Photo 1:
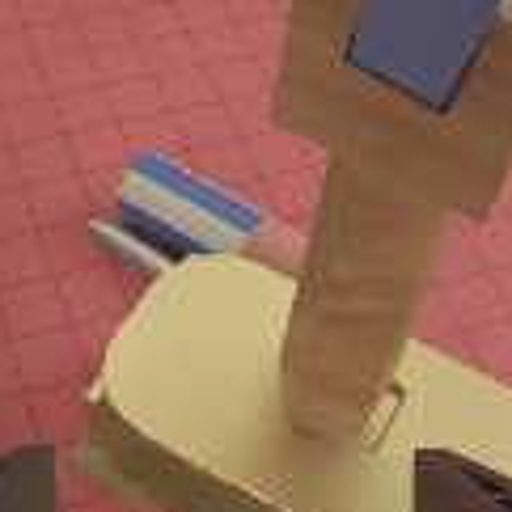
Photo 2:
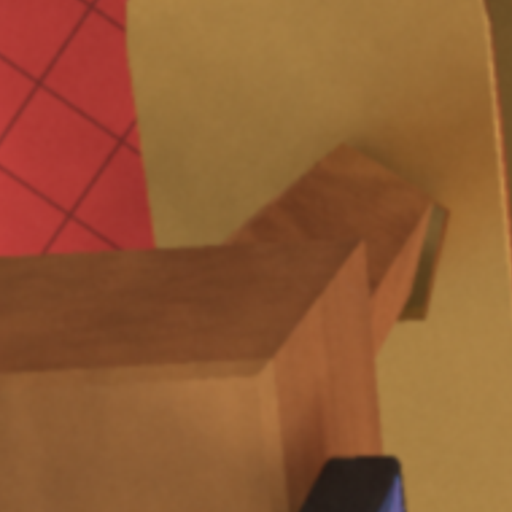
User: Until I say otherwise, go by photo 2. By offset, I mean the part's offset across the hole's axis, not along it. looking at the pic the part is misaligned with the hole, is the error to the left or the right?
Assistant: to the left
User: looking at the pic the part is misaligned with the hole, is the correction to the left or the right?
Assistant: to the right
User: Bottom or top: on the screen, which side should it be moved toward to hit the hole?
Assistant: bottom
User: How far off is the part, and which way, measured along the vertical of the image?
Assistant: 3.1 mm toward the top
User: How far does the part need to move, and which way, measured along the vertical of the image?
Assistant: 3.1 mm toward the bottom
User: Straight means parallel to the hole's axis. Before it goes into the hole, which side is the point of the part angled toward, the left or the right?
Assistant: It's angled toward the left.
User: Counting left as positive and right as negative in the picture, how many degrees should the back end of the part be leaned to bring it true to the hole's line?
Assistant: 3.6°
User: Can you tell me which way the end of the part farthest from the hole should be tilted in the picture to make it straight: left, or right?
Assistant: Left
